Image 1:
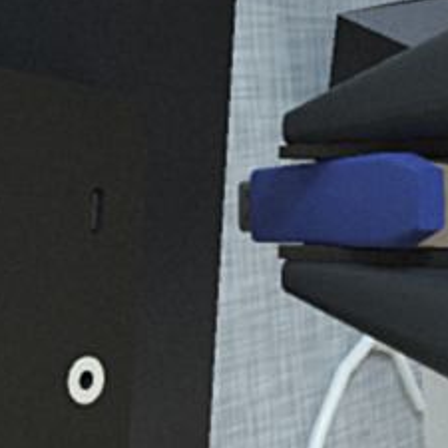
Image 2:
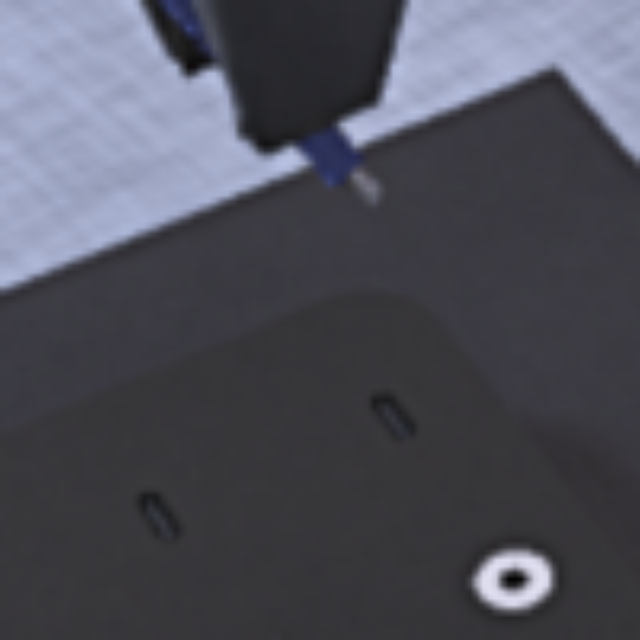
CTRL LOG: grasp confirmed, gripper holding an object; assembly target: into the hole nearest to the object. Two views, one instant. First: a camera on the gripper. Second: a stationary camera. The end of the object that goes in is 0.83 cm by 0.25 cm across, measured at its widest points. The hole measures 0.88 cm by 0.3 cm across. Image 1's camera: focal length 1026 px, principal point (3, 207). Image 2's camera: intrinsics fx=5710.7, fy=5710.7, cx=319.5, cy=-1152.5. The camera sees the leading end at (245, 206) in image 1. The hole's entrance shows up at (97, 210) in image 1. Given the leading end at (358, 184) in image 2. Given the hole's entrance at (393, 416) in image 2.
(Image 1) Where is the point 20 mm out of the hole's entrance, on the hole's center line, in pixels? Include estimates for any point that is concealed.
(177, 212)

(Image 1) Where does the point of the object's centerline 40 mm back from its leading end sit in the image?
(389, 200)

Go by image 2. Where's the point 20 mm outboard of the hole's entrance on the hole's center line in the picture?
(375, 284)

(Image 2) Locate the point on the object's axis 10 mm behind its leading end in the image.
(316, 136)

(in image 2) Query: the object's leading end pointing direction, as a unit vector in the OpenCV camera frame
[0.48, 0.67, 0.56]

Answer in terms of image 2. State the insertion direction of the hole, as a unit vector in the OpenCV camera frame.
[0.11, 0.88, 0.45]

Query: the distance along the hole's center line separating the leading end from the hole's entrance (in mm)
34.1 mm

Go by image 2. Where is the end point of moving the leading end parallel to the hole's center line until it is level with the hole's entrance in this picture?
(390, 411)

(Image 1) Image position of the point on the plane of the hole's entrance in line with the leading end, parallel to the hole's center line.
(97, 205)

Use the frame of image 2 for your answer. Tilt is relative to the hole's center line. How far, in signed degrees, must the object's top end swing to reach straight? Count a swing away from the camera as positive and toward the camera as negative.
+10°

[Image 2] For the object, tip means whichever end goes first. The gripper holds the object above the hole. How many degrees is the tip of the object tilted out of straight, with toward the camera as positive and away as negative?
-10°

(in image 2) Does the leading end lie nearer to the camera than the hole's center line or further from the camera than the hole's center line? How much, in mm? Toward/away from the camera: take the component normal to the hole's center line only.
further, 1.0 mm

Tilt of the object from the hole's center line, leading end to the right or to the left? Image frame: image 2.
right

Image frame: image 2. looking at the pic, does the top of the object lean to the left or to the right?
left

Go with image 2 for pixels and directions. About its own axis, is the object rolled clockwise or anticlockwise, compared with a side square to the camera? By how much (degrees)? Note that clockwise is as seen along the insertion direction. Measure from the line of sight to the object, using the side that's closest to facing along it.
Hard to tell from this view: probably between 14° clockwise and 17° anticlockwise. I'd look again from closer, or from another side.
